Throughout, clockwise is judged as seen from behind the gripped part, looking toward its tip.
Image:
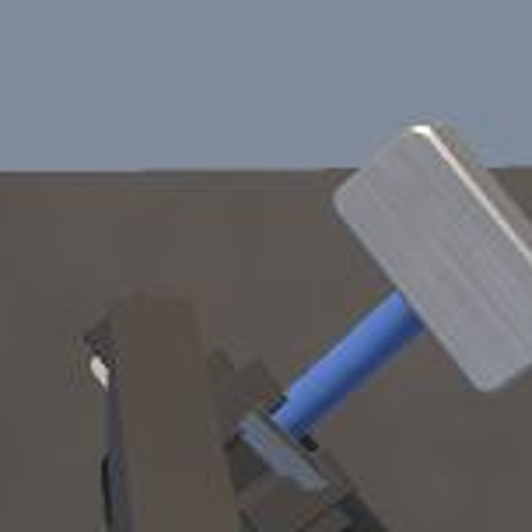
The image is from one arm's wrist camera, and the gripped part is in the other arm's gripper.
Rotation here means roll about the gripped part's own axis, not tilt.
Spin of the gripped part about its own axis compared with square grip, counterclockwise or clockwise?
Clockwise

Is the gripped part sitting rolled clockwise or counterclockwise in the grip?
Clockwise
